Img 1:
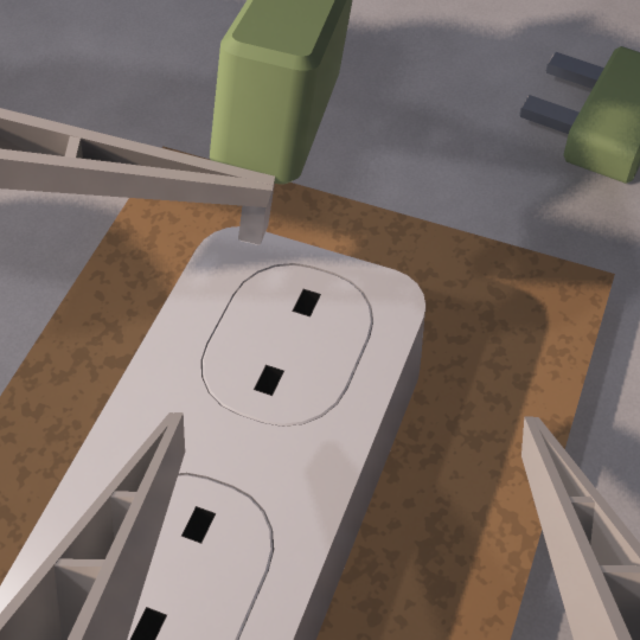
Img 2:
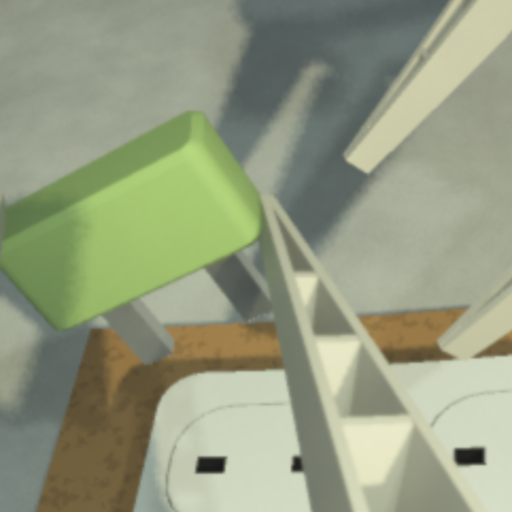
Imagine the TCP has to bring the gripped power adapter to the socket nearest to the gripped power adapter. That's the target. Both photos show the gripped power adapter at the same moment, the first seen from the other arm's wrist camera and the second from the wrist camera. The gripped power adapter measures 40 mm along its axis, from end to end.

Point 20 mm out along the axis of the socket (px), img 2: (239, 414)
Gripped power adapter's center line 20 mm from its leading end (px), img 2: (151, 259)
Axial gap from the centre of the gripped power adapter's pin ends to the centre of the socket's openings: 48.2 mm
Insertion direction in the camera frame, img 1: [0.01, 0.55, 0.83]
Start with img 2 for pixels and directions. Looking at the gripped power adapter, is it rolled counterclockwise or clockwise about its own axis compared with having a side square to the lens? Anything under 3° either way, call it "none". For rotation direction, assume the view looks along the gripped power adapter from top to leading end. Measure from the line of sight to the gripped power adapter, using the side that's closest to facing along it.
Clockwise
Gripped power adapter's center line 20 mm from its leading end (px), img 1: (280, 105)
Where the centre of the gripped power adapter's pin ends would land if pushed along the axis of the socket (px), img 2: (260, 467)
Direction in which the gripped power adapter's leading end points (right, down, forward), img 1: [-0.18, 0.75, 0.64]
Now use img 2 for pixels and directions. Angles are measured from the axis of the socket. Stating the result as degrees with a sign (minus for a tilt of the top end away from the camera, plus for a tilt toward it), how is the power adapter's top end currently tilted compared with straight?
-12.0°
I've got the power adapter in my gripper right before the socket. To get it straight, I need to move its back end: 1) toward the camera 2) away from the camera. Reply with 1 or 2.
1
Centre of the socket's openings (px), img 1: (288, 340)
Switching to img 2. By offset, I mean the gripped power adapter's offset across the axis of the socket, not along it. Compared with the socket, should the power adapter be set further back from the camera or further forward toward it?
Further back
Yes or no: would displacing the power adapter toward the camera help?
No
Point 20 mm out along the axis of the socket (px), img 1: (282, 289)
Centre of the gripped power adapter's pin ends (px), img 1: (266, 201)
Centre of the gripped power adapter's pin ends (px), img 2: (210, 332)
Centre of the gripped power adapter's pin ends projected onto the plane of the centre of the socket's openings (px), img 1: (284, 341)
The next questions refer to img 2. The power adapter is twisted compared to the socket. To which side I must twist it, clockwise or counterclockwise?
Clockwise
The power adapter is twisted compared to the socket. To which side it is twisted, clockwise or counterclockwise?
Counterclockwise
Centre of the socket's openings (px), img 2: (258, 464)
